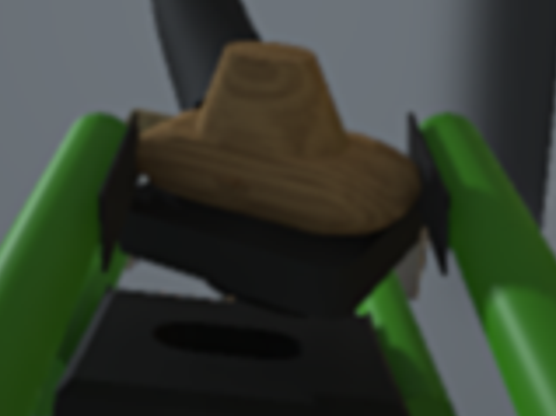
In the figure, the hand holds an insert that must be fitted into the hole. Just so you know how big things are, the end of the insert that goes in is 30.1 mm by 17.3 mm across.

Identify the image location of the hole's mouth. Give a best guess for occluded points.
(228, 339)
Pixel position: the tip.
(271, 285)
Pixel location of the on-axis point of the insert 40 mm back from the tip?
(270, 92)
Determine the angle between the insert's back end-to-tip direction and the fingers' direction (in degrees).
90.0 degrees
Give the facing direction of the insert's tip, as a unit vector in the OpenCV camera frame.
[0.01, 0.98, 0.21]
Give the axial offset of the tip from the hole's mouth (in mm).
11.3 mm
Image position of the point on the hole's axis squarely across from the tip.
(234, 282)
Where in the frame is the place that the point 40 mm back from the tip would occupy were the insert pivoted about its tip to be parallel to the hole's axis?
(292, 83)
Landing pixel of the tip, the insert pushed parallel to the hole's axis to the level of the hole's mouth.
(265, 342)
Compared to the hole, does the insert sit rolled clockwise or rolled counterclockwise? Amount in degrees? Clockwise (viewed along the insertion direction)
Clockwise, 31.2 degrees
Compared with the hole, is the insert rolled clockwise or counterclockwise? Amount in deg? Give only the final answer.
Clockwise, 31.2 degrees
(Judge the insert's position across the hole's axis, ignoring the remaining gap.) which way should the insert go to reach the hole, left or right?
left
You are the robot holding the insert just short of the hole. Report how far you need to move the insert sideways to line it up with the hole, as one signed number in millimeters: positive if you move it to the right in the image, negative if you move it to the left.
-7.4 mm
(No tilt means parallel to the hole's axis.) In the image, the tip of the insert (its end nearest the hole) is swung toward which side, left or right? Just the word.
right
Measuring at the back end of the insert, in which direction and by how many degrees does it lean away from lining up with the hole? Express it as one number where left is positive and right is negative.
+5.8°
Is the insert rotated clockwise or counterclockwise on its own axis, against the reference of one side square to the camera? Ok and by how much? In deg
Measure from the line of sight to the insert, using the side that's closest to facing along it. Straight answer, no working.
Clockwise, 30.6 degrees
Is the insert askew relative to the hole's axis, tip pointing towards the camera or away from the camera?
Away
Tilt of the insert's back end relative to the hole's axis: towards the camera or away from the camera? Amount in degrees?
Towards, 14.8 degrees
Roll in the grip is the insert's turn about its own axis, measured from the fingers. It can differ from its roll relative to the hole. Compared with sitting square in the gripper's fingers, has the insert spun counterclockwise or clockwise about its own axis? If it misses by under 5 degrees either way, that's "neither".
Clockwise
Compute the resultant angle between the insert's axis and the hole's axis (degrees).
15.9 degrees
